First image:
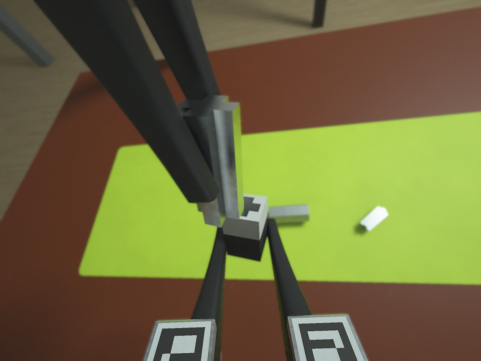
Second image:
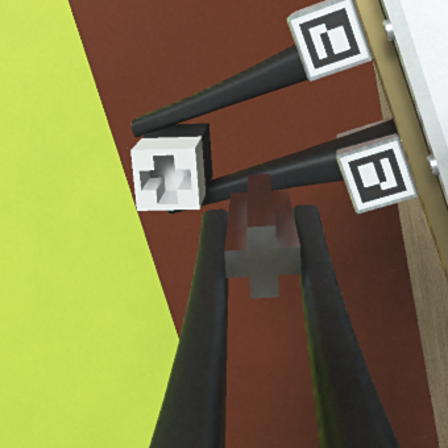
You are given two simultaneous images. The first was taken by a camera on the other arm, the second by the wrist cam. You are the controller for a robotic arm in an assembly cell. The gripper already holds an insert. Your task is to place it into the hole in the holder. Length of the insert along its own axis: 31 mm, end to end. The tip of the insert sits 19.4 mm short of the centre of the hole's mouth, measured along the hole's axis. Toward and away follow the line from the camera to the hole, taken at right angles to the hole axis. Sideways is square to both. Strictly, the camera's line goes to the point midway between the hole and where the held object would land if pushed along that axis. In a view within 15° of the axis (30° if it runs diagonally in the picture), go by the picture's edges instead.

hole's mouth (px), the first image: [244, 205]
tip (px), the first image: [221, 209]
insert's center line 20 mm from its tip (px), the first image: [213, 150]
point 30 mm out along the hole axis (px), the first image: [239, 141]
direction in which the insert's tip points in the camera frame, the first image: [0.04, 0.79, 0.61]
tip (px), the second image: [260, 202]
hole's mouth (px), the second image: [165, 180]
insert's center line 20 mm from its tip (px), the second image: [261, 237]
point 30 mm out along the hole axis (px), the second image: [133, 231]
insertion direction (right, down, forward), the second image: [0.05, -0.22, 0.97]
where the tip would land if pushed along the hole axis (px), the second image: [264, 172]
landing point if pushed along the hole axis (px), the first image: [228, 253]

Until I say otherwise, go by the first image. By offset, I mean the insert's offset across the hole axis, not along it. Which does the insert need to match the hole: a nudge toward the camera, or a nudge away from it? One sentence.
It needs a nudge away from the camera.

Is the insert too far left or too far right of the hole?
left

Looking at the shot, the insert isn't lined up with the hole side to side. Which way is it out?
Left

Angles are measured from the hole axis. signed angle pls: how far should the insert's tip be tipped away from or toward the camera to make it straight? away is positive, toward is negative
-5.3°

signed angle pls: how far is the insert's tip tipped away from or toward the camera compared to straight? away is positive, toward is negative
+5.3°
